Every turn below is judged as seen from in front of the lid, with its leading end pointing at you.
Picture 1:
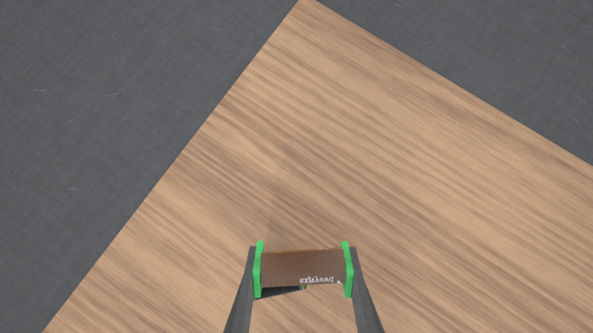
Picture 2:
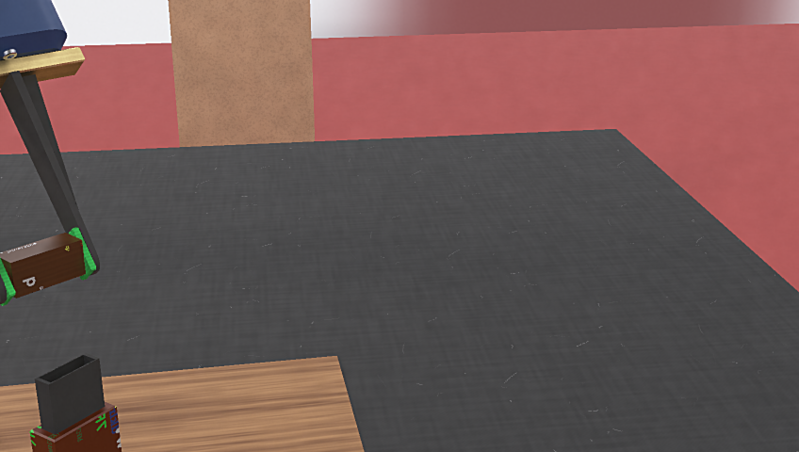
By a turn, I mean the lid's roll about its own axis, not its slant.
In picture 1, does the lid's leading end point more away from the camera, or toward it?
away

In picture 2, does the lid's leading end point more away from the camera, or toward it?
away

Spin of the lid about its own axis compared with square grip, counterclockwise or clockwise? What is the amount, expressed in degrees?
clockwise, 3°
